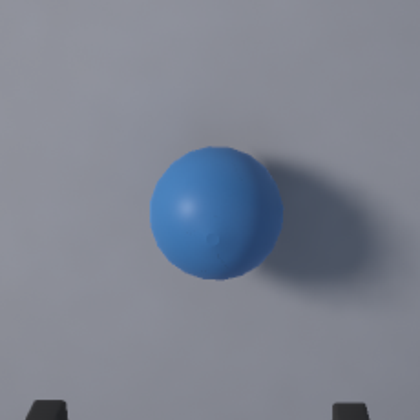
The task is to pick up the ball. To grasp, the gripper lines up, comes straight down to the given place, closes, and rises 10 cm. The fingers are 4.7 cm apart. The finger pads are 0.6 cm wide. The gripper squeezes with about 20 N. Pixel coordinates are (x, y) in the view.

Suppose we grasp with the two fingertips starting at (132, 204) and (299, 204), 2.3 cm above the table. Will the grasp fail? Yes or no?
No
